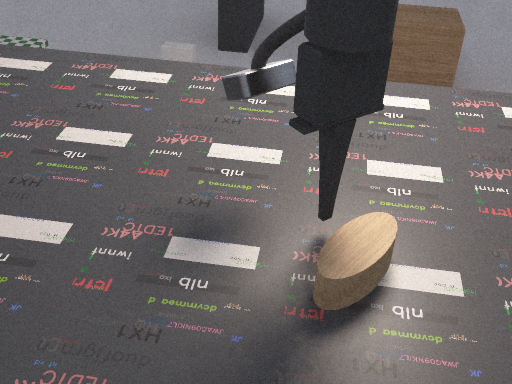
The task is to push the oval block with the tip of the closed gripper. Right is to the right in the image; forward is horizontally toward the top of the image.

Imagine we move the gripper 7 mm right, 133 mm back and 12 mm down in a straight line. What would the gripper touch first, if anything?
The oval block
